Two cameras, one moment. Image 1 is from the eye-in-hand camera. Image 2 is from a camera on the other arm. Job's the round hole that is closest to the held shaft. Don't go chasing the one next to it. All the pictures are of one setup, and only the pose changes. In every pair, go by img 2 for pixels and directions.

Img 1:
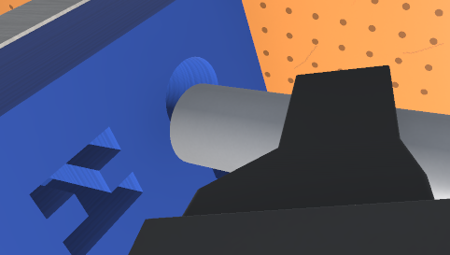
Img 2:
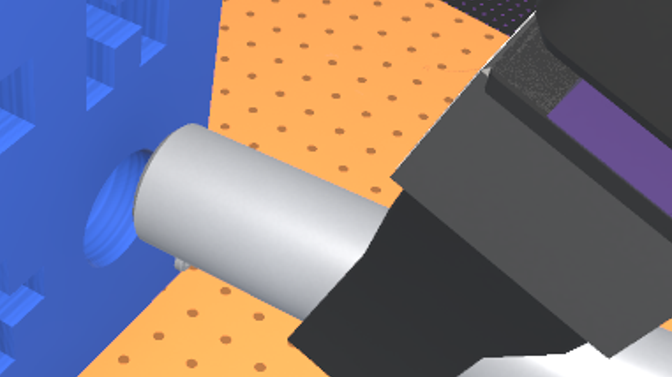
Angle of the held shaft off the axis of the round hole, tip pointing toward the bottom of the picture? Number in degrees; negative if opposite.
1
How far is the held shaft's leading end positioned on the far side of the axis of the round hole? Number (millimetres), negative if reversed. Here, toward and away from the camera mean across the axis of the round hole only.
-8.9
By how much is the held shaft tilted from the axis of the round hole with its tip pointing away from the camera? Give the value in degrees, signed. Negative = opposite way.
2

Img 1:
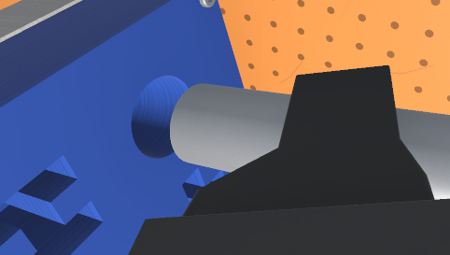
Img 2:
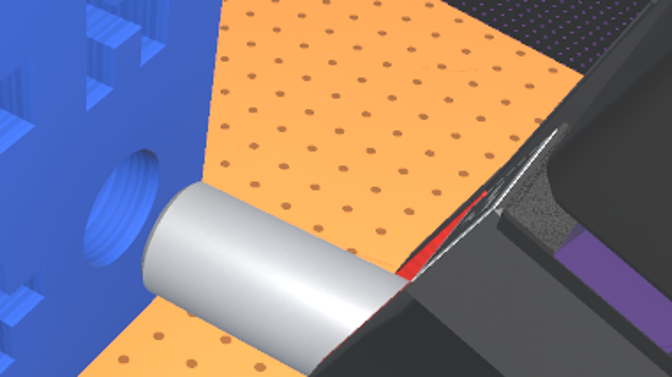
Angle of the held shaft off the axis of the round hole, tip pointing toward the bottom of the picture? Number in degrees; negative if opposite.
0
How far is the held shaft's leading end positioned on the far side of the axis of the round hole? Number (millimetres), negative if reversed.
0.0
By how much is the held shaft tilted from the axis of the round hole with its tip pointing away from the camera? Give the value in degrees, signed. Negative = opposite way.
0

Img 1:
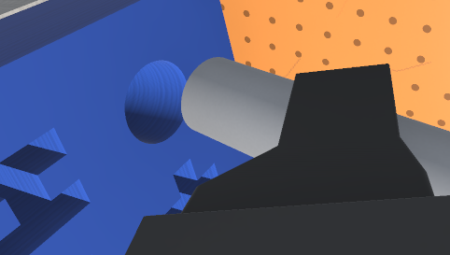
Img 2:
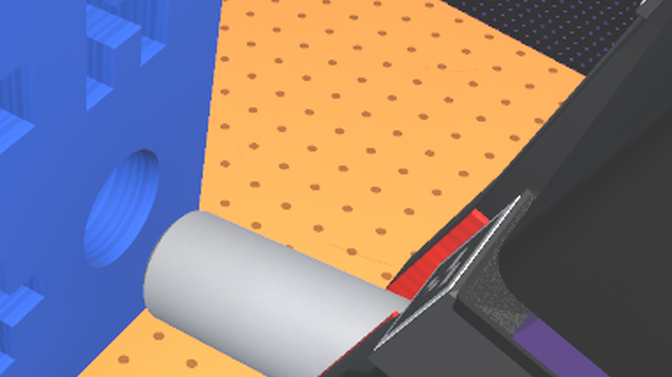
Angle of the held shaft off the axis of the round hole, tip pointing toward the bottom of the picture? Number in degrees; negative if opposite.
2
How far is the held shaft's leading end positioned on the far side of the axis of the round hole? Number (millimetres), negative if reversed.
5.8
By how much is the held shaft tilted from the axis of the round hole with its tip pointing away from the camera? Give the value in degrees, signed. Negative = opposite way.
11

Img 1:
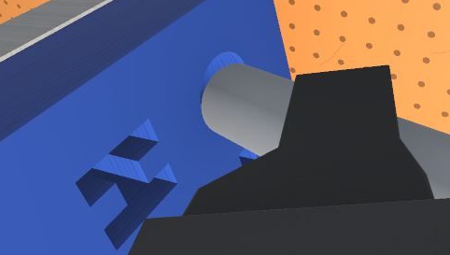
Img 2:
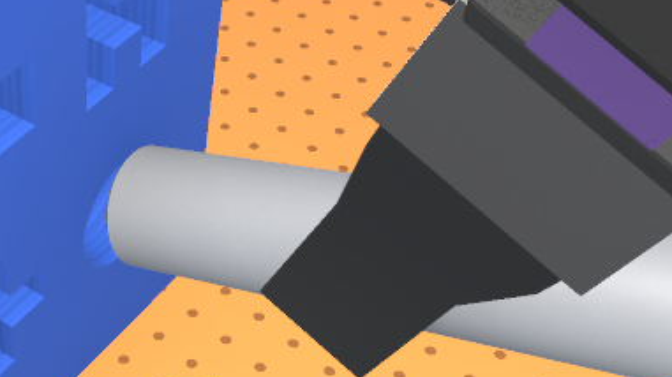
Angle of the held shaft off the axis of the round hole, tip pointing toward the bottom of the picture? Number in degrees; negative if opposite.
13
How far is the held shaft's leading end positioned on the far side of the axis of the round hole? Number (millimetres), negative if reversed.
-2.6
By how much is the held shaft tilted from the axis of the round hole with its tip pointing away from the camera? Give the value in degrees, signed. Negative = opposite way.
12

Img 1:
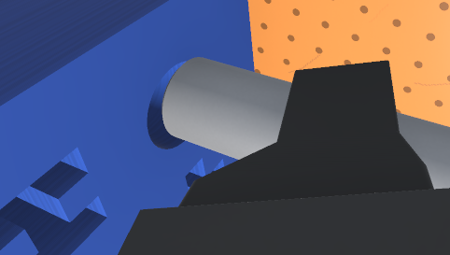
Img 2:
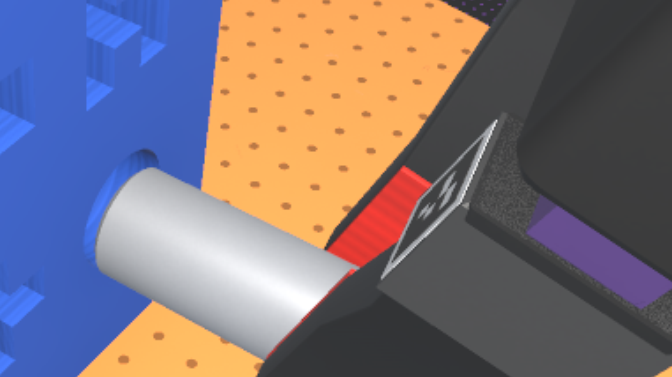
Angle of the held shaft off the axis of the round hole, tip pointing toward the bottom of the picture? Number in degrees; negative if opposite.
0
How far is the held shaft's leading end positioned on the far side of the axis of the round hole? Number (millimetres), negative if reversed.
3.0
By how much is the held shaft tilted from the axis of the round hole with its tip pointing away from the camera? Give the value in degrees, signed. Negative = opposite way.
0
